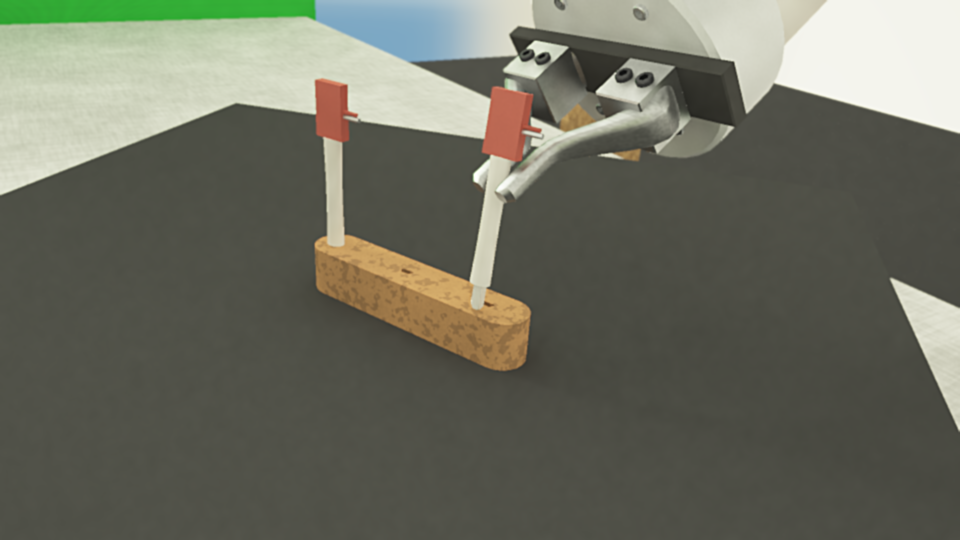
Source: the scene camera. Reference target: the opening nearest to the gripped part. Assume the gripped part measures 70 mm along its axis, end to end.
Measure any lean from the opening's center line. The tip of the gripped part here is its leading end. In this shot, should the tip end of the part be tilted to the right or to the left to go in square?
It should be tilted to the right.
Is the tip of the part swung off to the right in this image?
No.
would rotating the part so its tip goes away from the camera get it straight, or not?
yes
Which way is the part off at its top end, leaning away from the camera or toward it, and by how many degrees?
Away from the camera, 8°
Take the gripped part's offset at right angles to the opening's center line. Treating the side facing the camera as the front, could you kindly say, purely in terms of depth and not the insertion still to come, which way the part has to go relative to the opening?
Toward the back
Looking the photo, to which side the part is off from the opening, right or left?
Left
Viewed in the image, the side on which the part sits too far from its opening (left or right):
Left
